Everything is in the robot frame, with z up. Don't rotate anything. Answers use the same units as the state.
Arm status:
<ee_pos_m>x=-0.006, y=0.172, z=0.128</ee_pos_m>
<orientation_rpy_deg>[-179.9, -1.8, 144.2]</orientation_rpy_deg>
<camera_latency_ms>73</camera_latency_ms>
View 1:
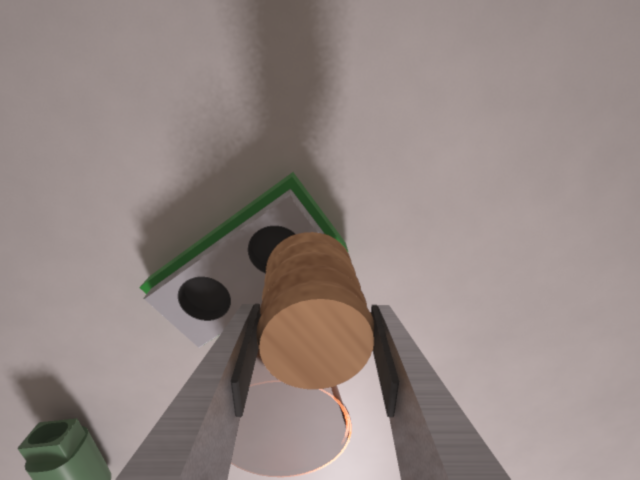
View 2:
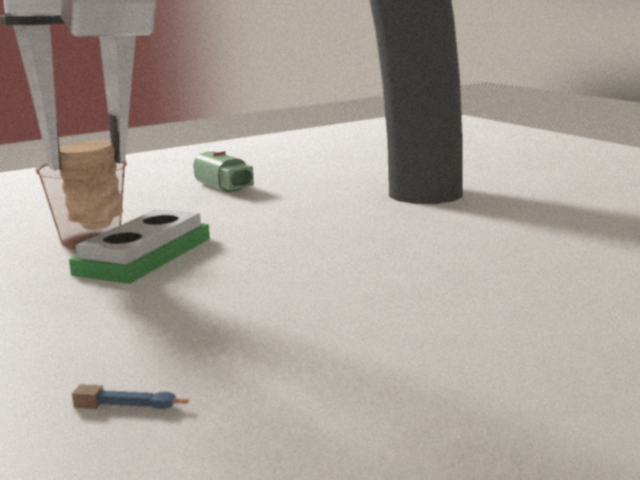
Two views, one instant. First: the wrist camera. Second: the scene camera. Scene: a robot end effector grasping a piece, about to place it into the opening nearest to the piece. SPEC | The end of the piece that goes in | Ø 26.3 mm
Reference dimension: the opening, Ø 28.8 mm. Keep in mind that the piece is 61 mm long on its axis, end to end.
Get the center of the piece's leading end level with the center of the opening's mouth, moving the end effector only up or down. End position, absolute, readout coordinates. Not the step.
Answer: x=-0.006, y=0.172, z=0.115
